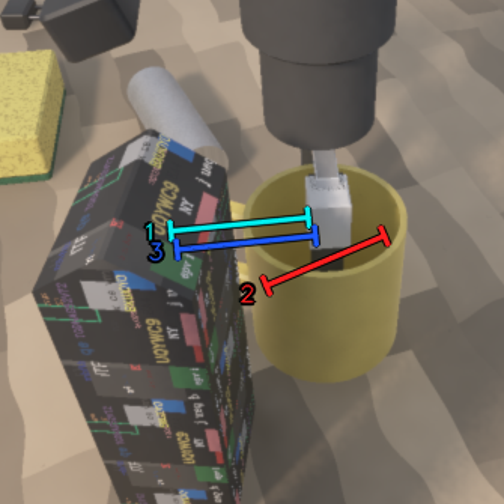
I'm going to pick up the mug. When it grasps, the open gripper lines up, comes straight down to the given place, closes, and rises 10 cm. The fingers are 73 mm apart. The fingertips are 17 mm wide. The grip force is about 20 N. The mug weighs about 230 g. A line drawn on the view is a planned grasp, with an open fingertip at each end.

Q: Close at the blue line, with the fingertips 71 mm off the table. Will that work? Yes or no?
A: Yes
